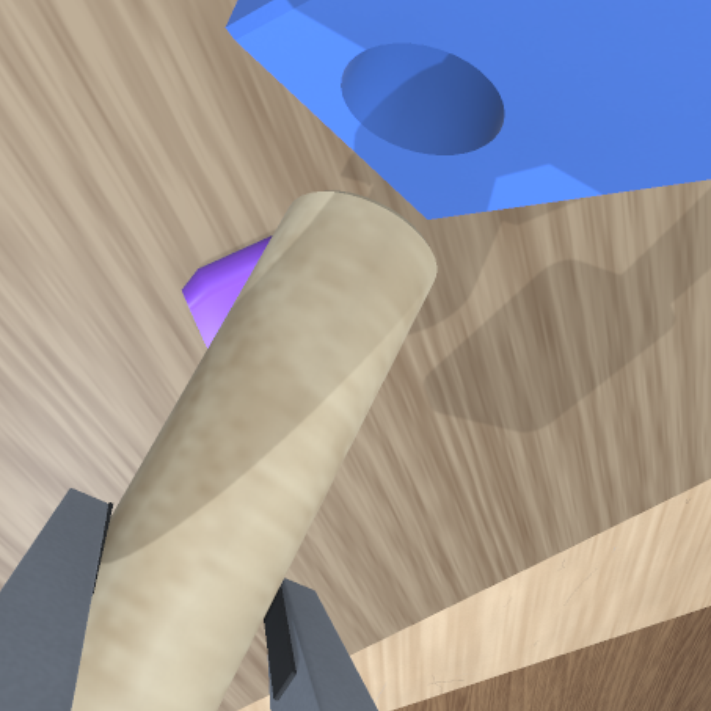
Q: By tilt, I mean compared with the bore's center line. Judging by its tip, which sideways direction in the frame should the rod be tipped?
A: Left
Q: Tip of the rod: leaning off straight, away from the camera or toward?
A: Away
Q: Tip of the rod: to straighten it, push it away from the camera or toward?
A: Toward
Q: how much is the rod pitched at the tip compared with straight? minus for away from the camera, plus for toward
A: -6°
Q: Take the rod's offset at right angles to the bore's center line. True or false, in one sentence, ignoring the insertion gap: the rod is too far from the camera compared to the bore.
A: False, it is not too far from the camera.
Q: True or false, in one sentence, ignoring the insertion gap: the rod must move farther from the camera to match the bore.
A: True, it must move farther from the camera.
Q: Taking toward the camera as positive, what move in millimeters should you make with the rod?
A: -0.9 mm
